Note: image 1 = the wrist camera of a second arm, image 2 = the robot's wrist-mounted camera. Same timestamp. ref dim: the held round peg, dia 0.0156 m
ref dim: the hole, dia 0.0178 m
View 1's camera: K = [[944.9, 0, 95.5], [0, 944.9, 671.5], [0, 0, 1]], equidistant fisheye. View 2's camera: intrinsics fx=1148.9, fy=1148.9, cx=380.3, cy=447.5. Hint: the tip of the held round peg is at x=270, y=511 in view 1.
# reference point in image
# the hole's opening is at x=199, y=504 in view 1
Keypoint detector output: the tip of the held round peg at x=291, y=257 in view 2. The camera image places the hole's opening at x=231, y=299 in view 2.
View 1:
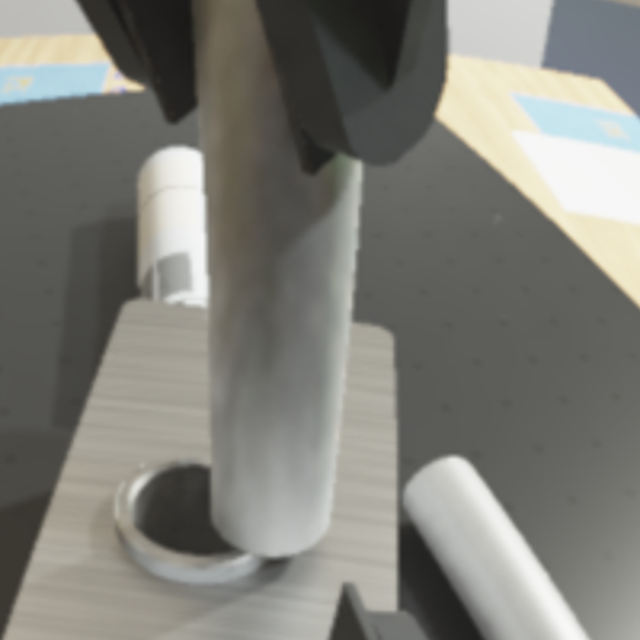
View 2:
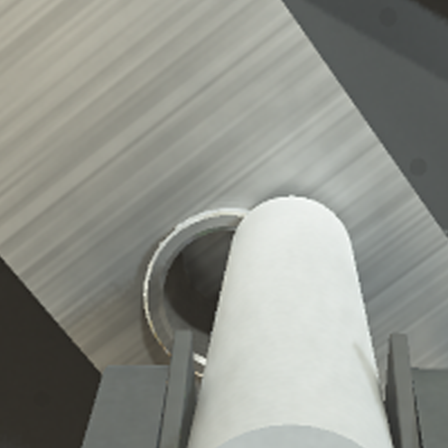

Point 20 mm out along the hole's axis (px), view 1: x=204, y=384
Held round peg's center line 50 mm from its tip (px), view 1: x=281, y=160
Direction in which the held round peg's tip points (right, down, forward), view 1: [0.10, 0.57, 0.82]
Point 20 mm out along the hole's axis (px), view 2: x=226, y=337
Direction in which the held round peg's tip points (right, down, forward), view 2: [-0.07, -0.39, 0.92]
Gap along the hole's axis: 0.6 mm
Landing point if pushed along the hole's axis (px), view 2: x=291, y=256
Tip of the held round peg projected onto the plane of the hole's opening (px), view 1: x=270, y=515
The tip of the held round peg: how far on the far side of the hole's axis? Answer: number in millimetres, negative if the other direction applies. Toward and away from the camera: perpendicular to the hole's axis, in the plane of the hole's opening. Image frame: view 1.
-0.7
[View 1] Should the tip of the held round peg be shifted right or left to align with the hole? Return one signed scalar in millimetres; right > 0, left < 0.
-9.6
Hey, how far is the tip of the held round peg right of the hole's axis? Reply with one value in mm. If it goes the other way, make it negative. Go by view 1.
9.6
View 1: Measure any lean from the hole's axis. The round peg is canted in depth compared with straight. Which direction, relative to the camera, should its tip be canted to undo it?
Toward the camera
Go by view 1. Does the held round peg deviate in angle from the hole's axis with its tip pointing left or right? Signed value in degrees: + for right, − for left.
3
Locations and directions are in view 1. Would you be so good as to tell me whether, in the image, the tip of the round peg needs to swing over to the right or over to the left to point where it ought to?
It needs to swing 3° over to the left.
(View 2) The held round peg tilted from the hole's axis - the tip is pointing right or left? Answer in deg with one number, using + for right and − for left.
1
